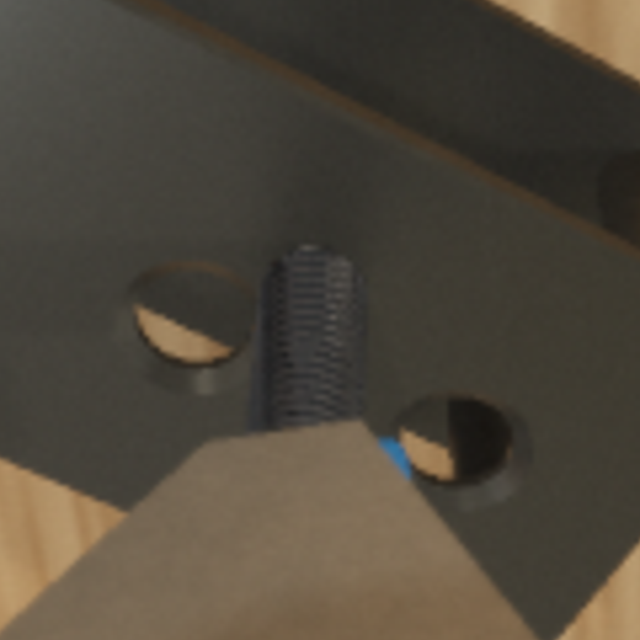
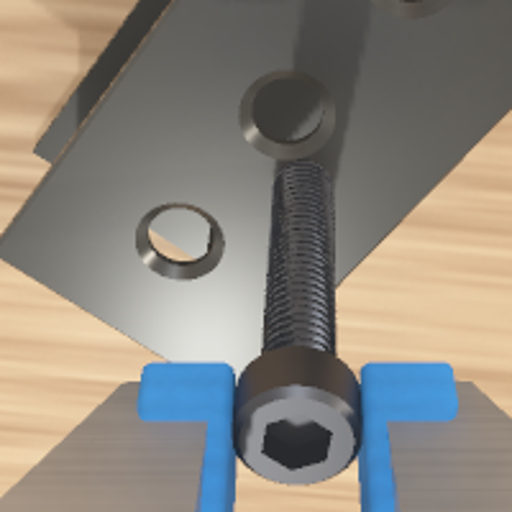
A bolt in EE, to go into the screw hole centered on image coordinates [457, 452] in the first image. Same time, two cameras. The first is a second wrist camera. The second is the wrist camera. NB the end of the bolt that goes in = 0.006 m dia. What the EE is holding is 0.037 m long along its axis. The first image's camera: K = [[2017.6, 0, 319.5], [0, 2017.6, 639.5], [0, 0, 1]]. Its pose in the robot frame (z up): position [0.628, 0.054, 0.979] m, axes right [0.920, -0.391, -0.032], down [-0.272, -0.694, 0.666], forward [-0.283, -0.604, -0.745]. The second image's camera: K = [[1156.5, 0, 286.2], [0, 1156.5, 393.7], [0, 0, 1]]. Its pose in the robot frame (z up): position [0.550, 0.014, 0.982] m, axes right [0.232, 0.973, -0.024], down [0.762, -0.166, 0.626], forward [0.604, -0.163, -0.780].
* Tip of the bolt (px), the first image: [313, 291]
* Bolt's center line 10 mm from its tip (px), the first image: [306, 396]
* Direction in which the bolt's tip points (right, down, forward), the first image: [0.03, -0.67, 0.75]
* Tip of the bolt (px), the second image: [303, 186]
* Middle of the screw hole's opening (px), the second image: [179, 242]
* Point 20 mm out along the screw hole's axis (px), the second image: [157, 364]
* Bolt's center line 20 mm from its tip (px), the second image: [300, 305]
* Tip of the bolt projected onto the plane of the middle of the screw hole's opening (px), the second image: [303, 185]
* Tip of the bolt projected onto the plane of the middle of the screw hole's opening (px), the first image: [313, 289]

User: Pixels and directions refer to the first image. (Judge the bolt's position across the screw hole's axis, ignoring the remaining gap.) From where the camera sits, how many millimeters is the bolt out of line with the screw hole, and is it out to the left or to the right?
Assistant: 8.3 mm, to the left

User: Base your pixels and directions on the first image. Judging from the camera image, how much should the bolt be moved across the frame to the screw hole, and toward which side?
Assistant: 8.3 mm toward the right

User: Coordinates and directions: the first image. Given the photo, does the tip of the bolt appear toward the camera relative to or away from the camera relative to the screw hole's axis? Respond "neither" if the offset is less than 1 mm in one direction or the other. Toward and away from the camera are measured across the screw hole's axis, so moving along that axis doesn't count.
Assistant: Toward

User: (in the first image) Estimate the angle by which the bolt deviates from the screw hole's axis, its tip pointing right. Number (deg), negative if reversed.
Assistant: 0

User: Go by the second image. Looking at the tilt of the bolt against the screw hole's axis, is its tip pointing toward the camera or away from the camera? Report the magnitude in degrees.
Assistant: 0°
